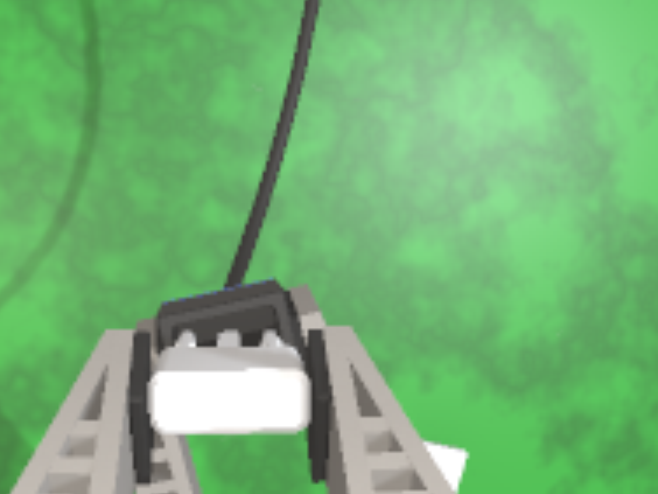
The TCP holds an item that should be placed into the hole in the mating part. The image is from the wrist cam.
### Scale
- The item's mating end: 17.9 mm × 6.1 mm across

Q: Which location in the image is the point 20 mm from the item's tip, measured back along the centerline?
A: [229, 370]

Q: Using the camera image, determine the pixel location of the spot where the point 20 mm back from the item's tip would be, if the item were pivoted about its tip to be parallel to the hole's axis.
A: [230, 366]

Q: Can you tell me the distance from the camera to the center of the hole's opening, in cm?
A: 18.7 cm

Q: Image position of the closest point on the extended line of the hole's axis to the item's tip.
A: [226, 334]

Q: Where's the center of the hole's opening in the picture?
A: [226, 333]

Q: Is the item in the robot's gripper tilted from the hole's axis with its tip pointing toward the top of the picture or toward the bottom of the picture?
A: up

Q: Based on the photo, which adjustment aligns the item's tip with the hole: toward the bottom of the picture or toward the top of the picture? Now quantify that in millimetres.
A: 2.5 mm up

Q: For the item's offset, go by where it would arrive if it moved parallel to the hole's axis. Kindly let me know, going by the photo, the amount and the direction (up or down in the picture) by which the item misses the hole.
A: Down, 2.5 mm

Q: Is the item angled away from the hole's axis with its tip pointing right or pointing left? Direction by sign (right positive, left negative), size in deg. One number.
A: 1

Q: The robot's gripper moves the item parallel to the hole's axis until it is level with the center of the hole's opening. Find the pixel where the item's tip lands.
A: [228, 347]

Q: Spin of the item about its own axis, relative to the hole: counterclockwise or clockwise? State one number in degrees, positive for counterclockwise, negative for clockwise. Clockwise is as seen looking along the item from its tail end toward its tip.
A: -12

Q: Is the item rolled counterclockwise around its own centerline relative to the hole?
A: no

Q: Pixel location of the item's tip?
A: [228, 348]

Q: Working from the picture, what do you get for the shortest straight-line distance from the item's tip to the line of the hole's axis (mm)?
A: 2.6
